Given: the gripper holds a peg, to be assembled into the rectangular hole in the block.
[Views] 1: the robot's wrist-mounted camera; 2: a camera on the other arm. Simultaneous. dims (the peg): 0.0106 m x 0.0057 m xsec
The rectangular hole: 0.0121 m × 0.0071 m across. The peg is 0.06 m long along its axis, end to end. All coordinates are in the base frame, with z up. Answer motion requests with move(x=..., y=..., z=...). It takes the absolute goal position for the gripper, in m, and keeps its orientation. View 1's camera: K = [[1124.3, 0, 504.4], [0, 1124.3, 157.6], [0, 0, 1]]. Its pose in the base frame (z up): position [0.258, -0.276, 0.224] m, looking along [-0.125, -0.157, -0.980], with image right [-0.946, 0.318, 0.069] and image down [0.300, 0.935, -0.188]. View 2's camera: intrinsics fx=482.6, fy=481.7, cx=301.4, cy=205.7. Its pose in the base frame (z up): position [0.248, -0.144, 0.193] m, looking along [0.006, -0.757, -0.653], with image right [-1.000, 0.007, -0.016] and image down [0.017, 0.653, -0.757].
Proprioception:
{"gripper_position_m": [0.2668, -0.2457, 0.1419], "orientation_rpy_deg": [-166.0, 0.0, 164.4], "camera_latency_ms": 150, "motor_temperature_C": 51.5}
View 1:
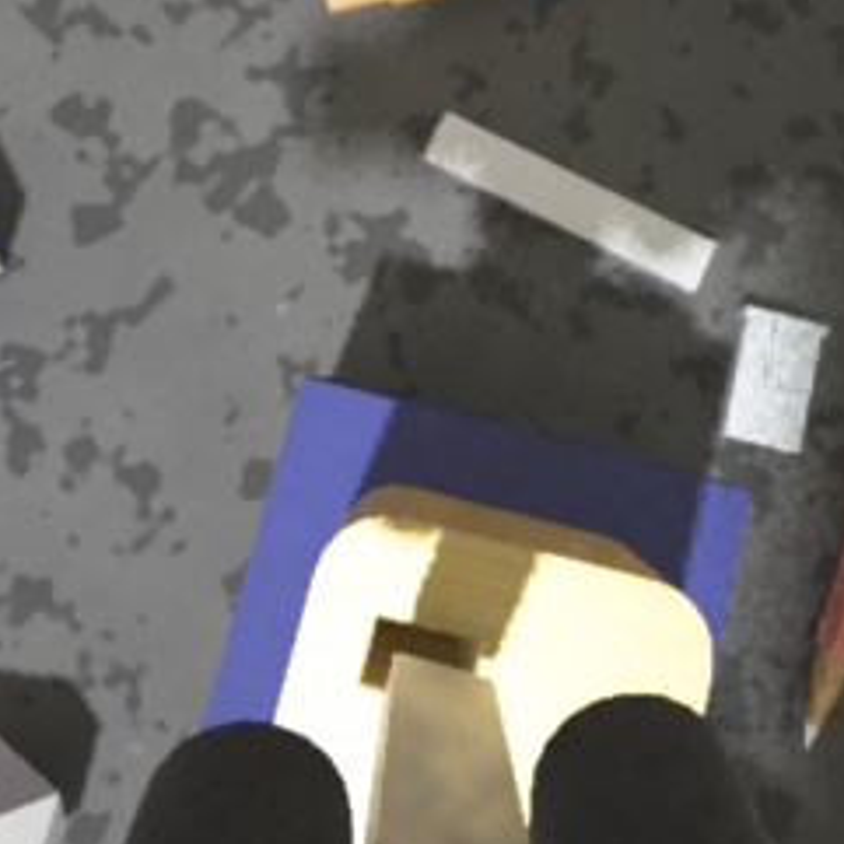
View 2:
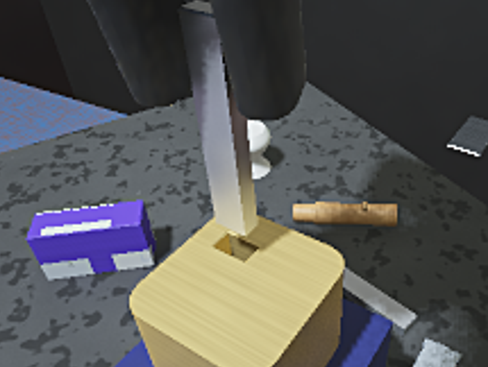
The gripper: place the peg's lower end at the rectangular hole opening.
move(x=0.2682, y=-0.2469, z=0.1323)
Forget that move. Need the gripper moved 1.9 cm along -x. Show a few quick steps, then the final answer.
Now at [0.2668, -0.2457, 0.1419]
Move by [-0.0190, 0.0000, 0.0000]
x: 0.2668 - 0.0190 = 0.2478
y: -0.2457 + 0.0000 = -0.2457
z: 0.1419 + 0.0000 = 0.1419
=> move(x=0.2478, y=-0.2457, z=0.1419)
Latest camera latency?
150 ms
